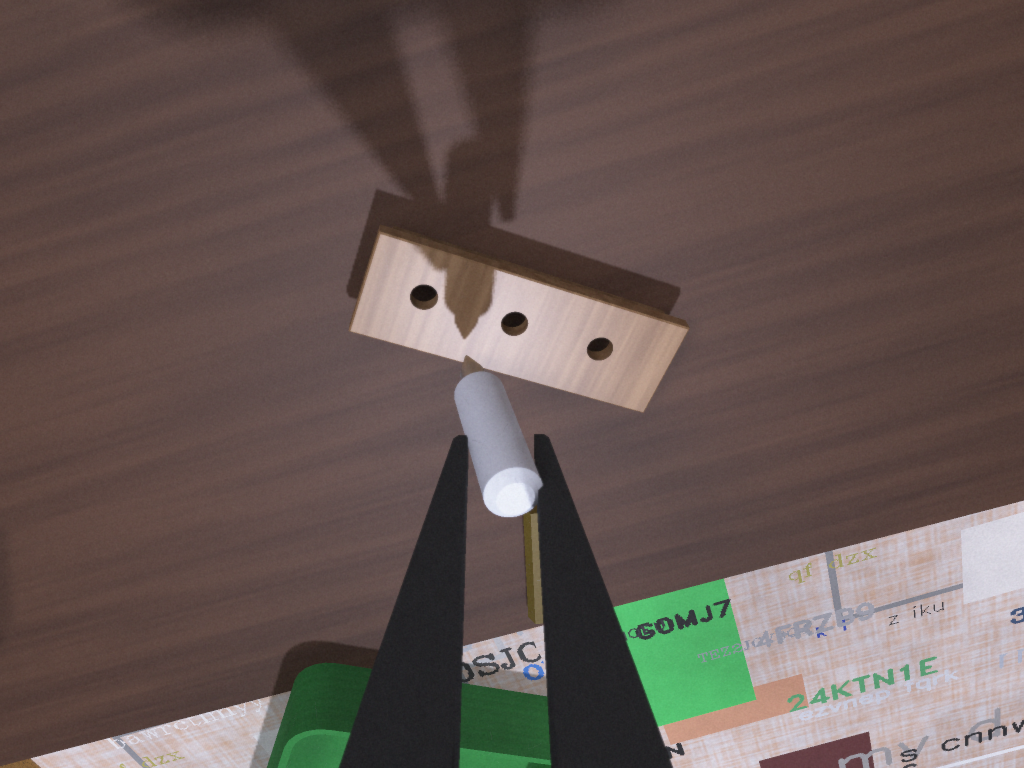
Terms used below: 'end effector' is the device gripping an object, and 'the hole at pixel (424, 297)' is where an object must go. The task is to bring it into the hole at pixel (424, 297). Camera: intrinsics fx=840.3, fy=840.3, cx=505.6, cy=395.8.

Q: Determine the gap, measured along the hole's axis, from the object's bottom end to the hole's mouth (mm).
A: 4.8
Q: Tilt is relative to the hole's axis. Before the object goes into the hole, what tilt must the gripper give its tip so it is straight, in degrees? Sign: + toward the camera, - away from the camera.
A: +3°
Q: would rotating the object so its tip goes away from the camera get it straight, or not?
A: no
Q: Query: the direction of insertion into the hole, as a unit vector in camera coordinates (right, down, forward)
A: [-0.08, -0.55, 0.83]
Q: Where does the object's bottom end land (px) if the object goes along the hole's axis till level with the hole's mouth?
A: [465, 346]
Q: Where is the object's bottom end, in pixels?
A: [466, 356]
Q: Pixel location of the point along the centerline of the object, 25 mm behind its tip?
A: [484, 409]
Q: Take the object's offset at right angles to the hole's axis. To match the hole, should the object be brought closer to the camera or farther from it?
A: Closer
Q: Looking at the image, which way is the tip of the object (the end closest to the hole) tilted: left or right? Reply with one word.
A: left
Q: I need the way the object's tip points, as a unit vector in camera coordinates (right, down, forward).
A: [-0.20, -0.49, 0.85]
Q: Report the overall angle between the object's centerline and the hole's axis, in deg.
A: 7
